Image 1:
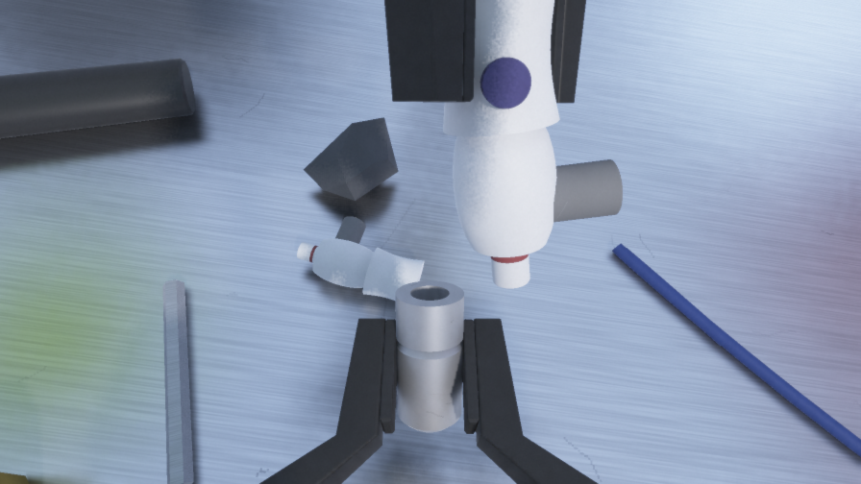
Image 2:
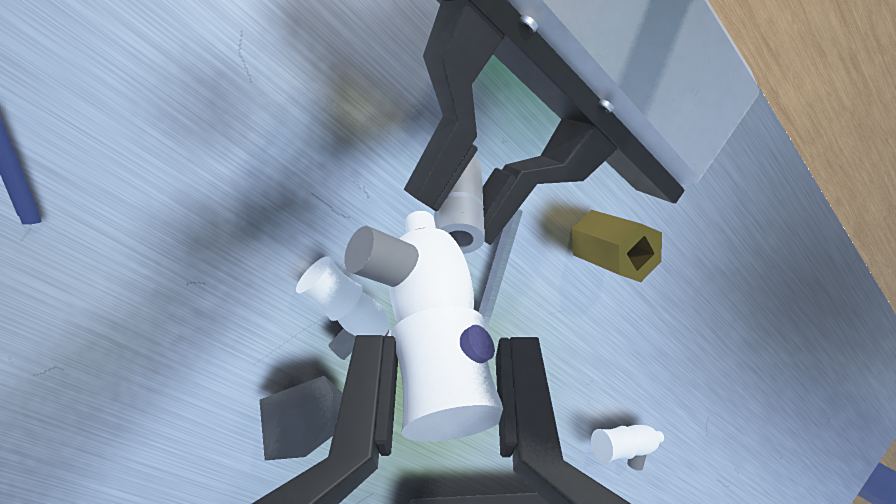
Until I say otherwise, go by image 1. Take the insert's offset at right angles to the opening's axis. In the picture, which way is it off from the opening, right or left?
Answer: right
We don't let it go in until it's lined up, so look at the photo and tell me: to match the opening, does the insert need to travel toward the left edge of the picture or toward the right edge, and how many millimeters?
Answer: Toward the left edge, 15.6 mm
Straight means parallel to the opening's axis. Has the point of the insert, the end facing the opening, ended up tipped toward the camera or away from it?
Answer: Away from it
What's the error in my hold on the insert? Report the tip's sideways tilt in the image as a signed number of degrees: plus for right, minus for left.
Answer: 6.7°
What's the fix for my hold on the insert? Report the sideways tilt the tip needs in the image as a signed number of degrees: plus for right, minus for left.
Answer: -6.7°
